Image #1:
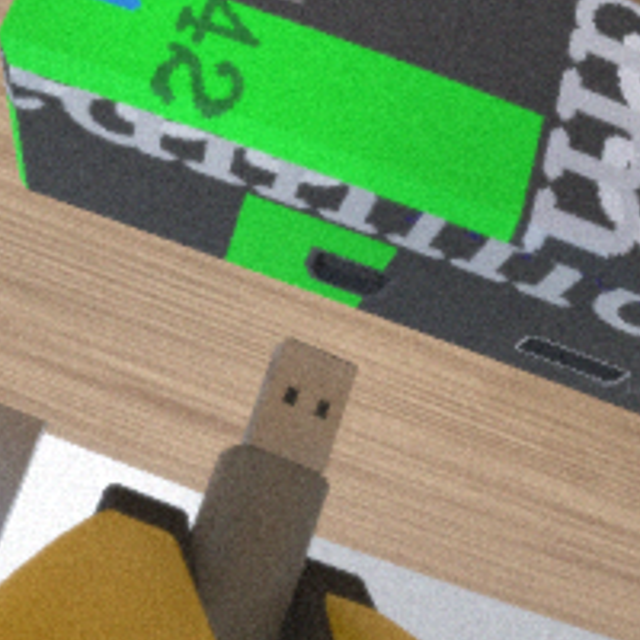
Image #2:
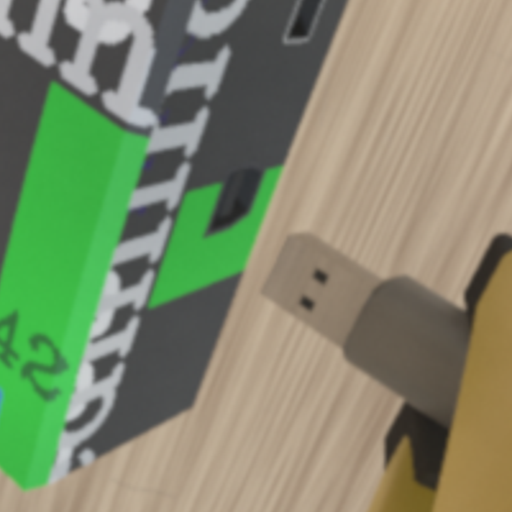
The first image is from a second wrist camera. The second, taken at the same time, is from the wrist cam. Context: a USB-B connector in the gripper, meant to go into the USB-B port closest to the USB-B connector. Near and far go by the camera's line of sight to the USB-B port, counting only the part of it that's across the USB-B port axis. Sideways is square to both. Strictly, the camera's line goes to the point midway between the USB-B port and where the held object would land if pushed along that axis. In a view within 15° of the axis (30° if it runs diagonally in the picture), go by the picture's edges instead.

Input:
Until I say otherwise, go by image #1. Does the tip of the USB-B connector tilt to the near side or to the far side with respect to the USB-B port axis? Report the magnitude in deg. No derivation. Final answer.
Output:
0 deg
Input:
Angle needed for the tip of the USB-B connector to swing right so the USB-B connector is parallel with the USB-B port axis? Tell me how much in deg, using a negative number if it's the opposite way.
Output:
0
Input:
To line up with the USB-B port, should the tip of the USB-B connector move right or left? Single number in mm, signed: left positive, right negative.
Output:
-0.9
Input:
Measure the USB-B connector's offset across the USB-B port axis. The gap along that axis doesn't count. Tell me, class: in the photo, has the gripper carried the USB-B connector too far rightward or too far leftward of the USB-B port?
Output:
It has carried it too far leftward.
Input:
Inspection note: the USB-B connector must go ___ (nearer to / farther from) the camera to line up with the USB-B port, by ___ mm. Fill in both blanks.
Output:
Farther from, 3.8 mm
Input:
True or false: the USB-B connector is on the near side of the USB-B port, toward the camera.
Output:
True
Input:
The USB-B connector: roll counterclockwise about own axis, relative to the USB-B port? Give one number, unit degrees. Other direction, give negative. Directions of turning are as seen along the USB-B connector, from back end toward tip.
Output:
-9
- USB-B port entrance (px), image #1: (347, 275)
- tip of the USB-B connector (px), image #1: (312, 357)
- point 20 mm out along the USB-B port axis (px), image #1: (291, 444)
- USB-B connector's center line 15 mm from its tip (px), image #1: (265, 493)
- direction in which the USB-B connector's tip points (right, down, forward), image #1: [0.35, -0.89, 0.30]
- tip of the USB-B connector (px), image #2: (289, 260)
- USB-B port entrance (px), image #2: (237, 196)
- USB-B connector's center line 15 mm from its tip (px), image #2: (395, 329)
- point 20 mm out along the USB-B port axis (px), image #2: (368, 282)
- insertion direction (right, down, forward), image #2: [-0.81, -0.46, 0.37]
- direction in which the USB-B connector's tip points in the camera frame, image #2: [-0.81, -0.46, 0.37]
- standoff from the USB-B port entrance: 11.4 mm
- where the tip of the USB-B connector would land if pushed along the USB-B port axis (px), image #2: (216, 210)
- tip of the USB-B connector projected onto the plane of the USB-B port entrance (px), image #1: (344, 260)
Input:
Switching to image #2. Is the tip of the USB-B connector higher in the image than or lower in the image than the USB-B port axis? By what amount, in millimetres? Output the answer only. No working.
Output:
2.8 mm lower
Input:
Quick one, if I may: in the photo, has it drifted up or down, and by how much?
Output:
Down, 2.8 mm
